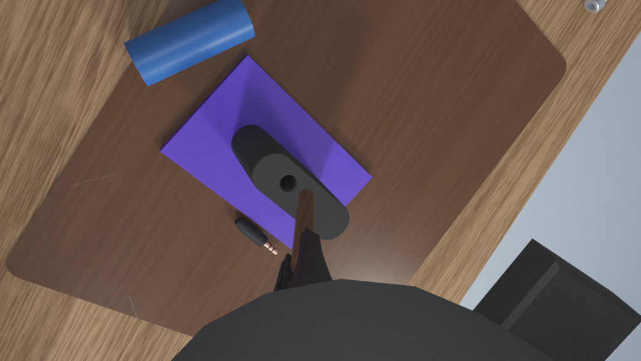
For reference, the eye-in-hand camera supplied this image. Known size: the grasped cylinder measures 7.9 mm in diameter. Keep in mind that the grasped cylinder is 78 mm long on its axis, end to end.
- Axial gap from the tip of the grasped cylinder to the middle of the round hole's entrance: 25.0 mm
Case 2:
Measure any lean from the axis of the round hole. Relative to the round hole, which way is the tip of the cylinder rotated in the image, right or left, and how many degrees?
Right, 20 degrees
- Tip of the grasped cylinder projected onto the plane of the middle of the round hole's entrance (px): [290, 176]
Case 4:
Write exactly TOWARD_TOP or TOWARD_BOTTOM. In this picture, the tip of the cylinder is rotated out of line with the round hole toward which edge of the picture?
TOWARD_BOTTOM
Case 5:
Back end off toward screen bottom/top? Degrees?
Toward screen top, 8°
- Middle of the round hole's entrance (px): [288, 183]
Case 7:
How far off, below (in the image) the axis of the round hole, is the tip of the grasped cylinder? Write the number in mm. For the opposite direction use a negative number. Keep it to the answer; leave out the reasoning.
-3.3
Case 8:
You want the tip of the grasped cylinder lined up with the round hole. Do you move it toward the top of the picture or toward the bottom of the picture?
Down
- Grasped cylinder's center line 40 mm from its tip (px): [304, 225]
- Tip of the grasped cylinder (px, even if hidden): [306, 195]
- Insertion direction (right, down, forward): [-0.36, -0.37, 0.86]
